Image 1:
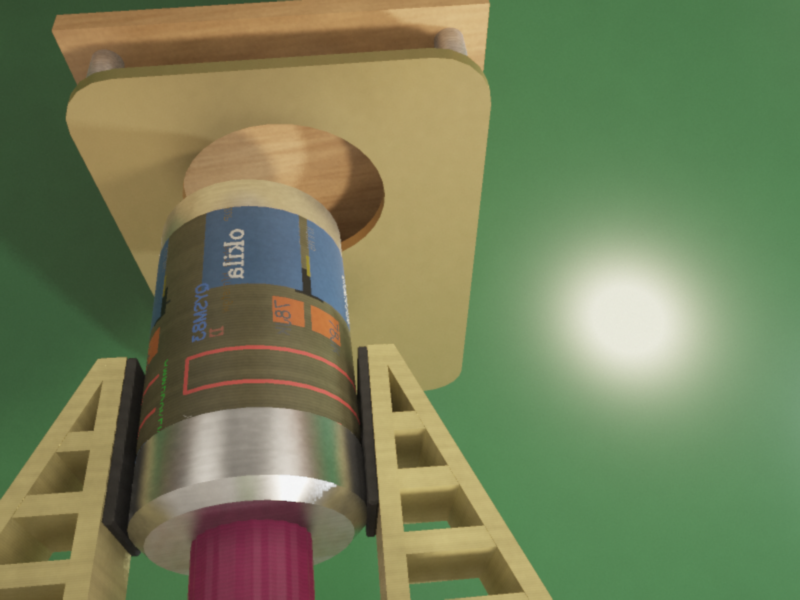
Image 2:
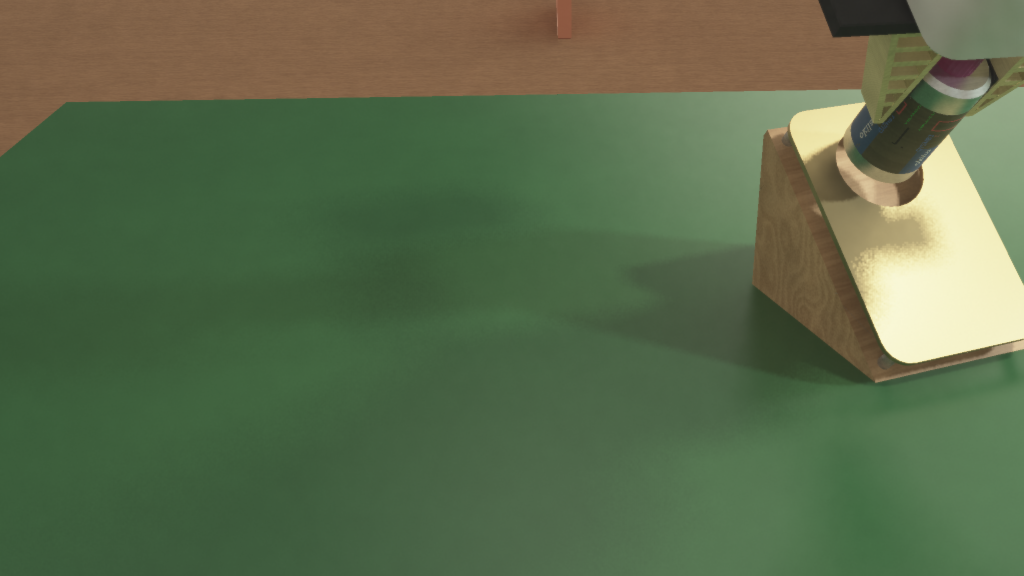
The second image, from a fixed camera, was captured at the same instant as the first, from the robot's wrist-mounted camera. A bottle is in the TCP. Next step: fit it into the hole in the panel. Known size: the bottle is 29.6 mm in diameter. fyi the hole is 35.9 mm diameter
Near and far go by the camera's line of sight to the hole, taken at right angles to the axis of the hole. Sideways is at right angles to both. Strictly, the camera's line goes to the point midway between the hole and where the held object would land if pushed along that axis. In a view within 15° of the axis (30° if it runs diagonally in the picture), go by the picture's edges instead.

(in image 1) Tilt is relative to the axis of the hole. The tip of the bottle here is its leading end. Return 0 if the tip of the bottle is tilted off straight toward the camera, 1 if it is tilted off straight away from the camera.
1
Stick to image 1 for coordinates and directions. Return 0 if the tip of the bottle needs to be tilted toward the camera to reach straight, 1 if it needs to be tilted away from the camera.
0
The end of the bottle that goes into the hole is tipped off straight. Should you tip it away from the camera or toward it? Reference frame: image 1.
toward
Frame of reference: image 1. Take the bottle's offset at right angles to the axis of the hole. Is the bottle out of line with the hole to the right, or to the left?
left
